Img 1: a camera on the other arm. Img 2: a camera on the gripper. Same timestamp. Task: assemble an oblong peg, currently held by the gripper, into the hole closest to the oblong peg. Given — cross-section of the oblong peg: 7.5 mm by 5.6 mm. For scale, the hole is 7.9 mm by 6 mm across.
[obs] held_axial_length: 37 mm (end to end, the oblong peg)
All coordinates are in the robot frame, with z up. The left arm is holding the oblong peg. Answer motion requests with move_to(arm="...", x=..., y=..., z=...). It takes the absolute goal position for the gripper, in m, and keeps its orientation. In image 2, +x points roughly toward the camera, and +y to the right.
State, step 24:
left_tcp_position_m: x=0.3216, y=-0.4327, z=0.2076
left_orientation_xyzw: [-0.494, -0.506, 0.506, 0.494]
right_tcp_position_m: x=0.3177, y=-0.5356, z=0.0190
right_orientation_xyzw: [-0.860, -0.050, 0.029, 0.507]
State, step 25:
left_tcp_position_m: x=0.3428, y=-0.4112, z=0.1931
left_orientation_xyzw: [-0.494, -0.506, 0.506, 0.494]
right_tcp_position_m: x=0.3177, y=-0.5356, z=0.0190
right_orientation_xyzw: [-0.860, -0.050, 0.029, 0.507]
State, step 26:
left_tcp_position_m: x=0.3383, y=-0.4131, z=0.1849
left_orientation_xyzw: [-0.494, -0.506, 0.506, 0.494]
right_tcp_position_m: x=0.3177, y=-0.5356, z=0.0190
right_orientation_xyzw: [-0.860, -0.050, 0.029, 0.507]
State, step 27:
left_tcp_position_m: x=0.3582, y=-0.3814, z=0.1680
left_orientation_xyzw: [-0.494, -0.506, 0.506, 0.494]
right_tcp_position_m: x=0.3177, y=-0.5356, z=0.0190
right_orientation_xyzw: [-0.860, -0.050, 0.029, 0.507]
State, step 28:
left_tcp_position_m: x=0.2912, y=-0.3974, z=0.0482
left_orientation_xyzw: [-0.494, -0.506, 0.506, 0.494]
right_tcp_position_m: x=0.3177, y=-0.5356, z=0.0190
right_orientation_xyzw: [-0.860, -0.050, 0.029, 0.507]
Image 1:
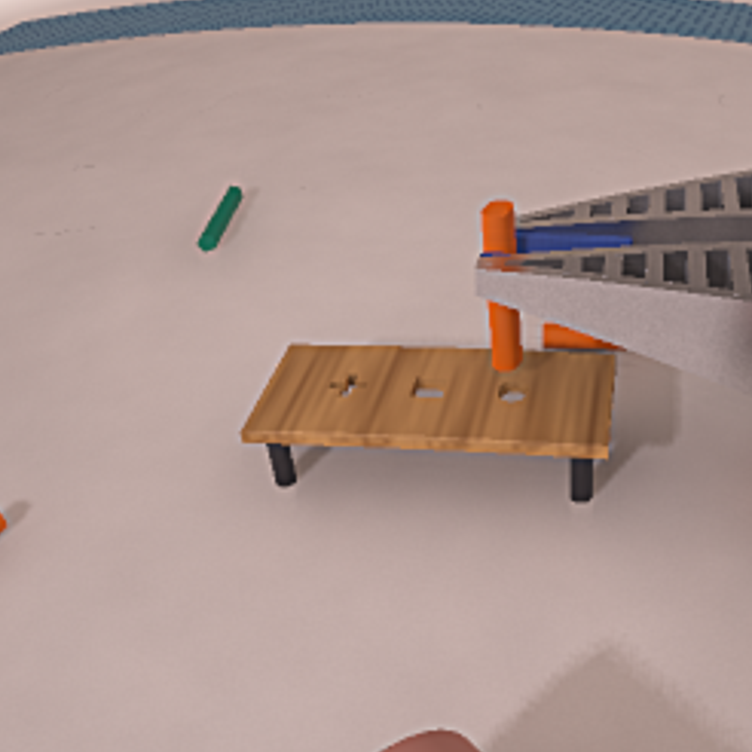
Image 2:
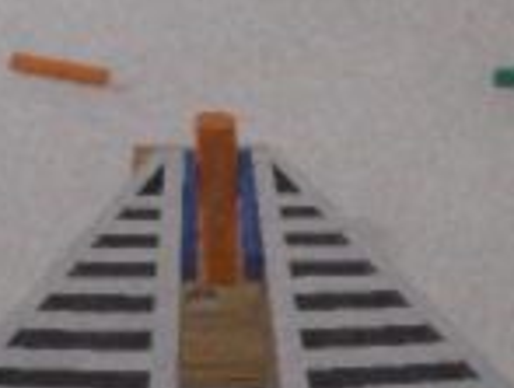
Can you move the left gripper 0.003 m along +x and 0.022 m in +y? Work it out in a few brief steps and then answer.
Now at x=0.2912, y=-0.3974, z=0.0482
Move by x=0.0030, y=0.0220, z=0.0000
x: 0.2912 + 0.0030 = 0.2942
y: -0.3974 + 0.0220 = -0.3754
z: 0.0482 + 0.0000 = 0.0482
So: move_to(arm="left", x=0.2942, y=-0.3754, z=0.0482)
